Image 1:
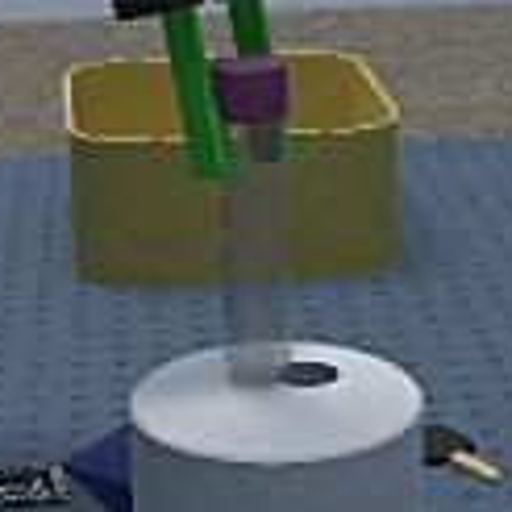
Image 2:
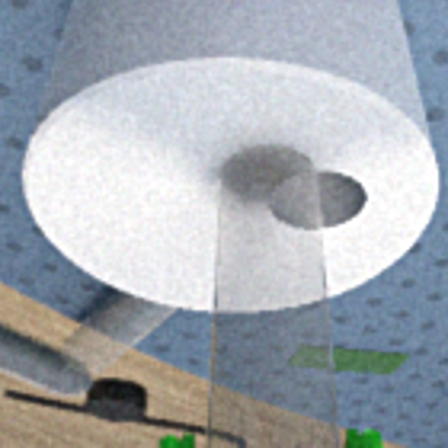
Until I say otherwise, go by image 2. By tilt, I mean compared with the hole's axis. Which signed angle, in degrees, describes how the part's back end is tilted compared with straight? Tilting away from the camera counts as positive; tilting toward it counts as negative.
-2°
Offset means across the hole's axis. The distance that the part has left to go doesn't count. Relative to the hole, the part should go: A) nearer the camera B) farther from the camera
B
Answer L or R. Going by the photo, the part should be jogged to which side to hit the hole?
R
